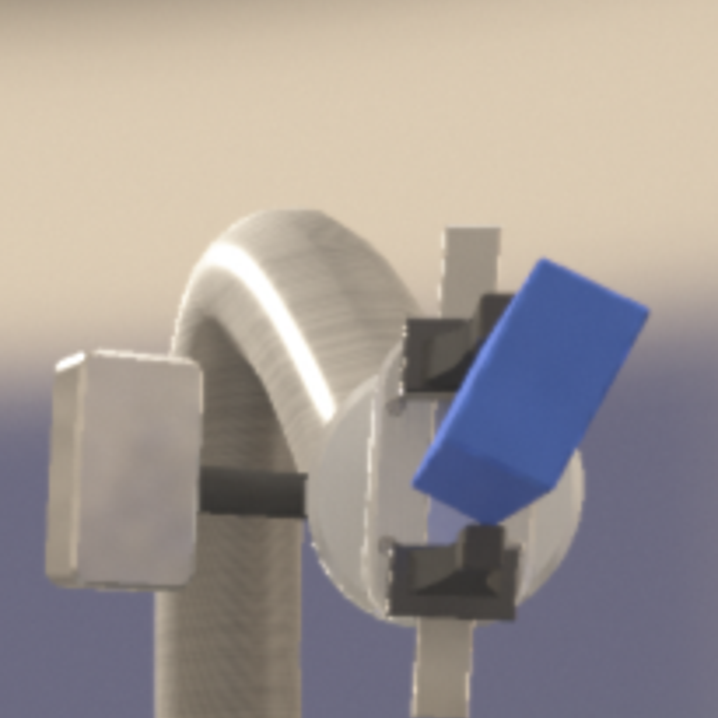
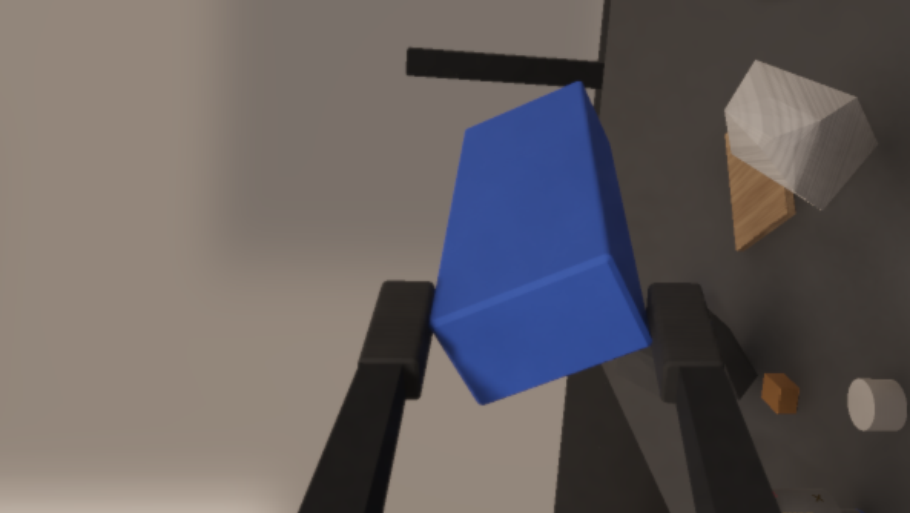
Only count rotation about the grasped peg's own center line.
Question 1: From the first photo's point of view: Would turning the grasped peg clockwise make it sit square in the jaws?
no
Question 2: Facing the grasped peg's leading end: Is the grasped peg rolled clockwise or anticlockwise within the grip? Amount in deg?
25° clockwise
